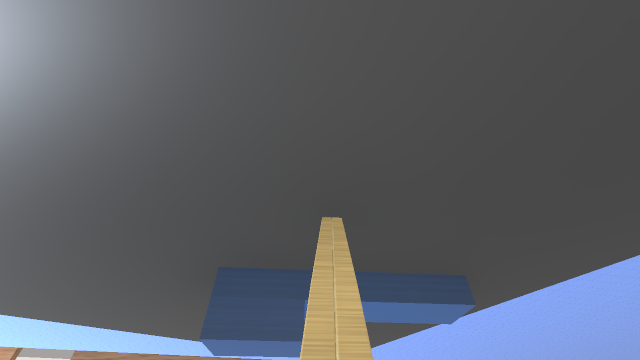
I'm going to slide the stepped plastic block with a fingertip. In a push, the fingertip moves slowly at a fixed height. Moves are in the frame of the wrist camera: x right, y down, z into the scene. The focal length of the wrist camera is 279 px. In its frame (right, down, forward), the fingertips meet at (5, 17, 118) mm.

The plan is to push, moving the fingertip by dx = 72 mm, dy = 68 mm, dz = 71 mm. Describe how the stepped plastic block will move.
It slides, and turns clockwise by about 20° (seen from above).

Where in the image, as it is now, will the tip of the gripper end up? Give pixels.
(433, 305)

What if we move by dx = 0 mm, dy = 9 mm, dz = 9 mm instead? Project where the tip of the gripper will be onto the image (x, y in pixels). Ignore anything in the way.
(330, 237)

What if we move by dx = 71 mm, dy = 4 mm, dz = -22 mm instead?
(538, 242)
